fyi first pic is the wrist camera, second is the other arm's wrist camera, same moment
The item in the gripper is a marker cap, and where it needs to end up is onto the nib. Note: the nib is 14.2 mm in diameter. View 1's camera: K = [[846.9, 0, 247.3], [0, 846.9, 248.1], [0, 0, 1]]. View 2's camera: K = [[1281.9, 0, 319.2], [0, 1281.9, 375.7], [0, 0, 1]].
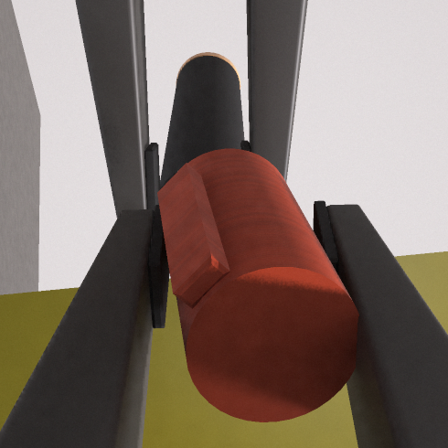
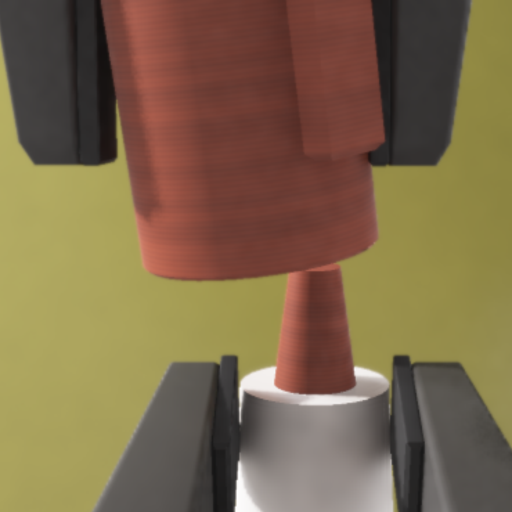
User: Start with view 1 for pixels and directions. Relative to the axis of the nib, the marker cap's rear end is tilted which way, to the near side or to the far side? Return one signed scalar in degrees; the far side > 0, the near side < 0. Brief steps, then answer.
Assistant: Leading end at [227, 209]
30 mm back along its center line: [264, 316]
If it were straight, that would be at [230, 324]
The difference has a component of 7.2 px to the near side
At about 8.33 px/mm, that's 7.2 / 8.33 = 0.9 mm
Its rear end leans asin(0.9 / 30) = 2° that way, so its leading end points to the far side
=> -2
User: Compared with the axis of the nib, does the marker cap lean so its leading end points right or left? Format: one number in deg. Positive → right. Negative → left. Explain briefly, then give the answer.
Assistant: Leading end at [227, 209]
30 mm back along its center line: [264, 316]
If it were straight, that would be at [230, 324]
The difference has a component of 34.3 px right
At about 9.64 px/mm, that's 34.3 / 9.64 = 3.6 mm
Its rear end leans asin(3.6 / 30) = 7° that way, so its leading end points left
=> -7
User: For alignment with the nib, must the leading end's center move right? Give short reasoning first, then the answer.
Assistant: Leading end at [227, 209], nib at [200, 279]
Gap along the axis ≈ 3.4 mm
Pushed straight on, it lands at [227, 199]
Its miss has a component of 25.5 px right
Scale that way ≈ 7.04 px/mm
Offset = 25.5 / 7.04 = 3.6 mm
=> no
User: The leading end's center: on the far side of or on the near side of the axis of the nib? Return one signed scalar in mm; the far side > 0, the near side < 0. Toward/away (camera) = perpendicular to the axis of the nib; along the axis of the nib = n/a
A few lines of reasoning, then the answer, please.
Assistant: View 1: leading end at [227, 209], nib at [200, 279]
View 2: leading end at [261, 252], nib at [315, 266]
Let g be the gap along the axis, d the offset away from view 1's camera, and s the offset to the right in view 1
s ≈ 3.6 mm
In view 1 it looks -9.6 mm out along the axis: 0.47 g + 0.88 d - 0.03 s = -9.6
In view 2 it looks 1.0 mm out along the axis: 0.98 g + 0.19 d = 1.0
Solving: g = 3.5 mm, d = -12.6 mm
=> -12.6
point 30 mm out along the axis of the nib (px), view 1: [195, 403]
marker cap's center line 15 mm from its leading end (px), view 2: [234, 43]
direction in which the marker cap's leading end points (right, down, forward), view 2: [0.12, 0.95, 0.29]
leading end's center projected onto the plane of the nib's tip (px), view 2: [262, 297]
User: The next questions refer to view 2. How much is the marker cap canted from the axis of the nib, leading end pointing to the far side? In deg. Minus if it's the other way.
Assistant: 1
